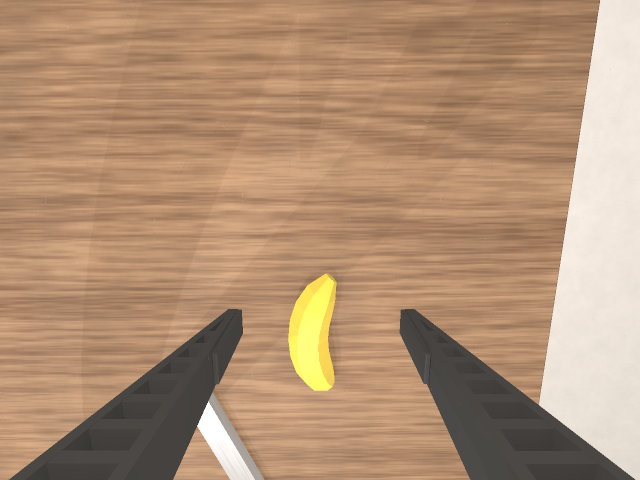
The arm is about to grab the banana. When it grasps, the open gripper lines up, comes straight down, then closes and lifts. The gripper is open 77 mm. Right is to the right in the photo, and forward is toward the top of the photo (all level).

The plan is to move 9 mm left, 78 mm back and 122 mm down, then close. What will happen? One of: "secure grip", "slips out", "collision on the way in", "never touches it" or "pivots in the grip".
secure grip

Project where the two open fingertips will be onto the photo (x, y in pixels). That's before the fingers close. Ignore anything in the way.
(268, 340) and (354, 340)
